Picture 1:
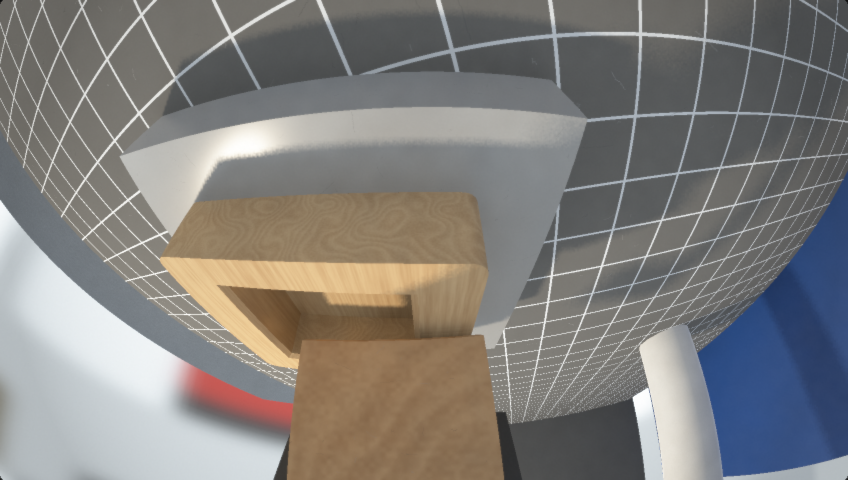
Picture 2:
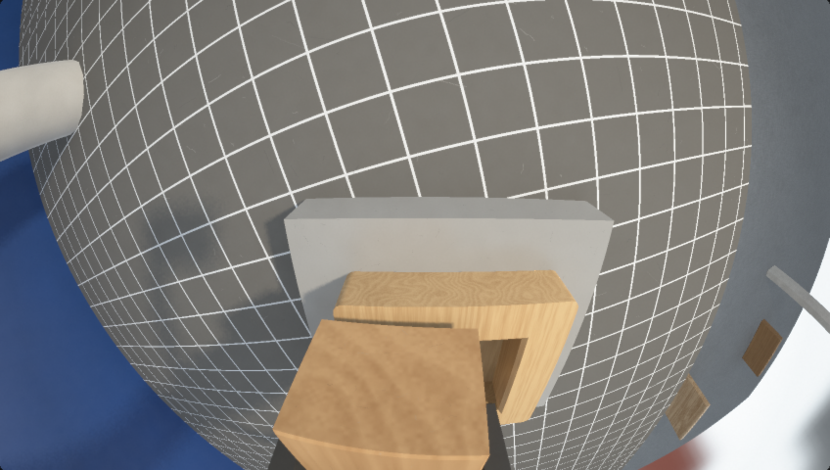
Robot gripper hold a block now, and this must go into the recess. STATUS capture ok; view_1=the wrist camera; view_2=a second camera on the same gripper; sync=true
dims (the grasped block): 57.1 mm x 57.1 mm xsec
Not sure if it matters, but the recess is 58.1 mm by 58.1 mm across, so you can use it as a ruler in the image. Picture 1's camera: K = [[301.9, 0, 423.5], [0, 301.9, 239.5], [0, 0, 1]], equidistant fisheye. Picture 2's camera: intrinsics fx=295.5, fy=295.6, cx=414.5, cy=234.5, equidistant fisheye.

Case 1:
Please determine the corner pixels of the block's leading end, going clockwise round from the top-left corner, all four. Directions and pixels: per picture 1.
(306, 339), (480, 334), (463, 383), (346, 386)
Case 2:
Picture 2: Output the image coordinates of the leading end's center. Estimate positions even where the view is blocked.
(400, 371)
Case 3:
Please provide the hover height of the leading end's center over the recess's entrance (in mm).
4.8 mm
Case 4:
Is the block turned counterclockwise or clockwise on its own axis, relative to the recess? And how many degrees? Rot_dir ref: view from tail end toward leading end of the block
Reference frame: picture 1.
0 degrees
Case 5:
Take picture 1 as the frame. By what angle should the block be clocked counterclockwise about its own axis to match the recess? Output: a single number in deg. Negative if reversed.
0
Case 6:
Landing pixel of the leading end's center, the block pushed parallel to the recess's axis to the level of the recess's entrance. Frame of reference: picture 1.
(399, 356)
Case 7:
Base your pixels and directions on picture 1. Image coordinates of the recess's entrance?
(332, 337)
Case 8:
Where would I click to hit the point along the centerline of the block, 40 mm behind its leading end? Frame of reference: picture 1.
(400, 471)
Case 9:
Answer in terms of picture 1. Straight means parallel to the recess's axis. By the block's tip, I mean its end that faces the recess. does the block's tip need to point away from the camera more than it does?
no
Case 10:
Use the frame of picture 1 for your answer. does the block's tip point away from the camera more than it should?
yes
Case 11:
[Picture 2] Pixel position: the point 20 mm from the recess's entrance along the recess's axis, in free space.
(453, 421)
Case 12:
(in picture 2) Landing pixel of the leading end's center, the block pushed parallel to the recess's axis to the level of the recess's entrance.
(401, 363)
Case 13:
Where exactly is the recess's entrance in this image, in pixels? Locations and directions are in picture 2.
(450, 386)
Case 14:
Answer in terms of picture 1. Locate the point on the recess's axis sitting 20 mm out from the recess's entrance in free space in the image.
(324, 391)
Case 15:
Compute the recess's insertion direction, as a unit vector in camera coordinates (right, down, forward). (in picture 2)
[0.02, -0.42, 0.91]
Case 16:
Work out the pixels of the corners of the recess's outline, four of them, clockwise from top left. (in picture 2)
(383, 344), (523, 341), (498, 412), (392, 415)
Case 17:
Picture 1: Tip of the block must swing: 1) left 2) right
2
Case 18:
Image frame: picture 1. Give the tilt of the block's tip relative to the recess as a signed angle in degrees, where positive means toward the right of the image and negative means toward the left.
-3°
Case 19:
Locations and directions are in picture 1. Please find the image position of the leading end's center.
(398, 368)
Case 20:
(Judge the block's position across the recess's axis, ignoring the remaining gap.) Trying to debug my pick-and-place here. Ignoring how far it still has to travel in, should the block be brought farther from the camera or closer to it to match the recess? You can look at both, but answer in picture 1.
Closer
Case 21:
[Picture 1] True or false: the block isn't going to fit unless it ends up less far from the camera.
True
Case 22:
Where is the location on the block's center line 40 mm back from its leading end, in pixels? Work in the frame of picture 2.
(387, 459)
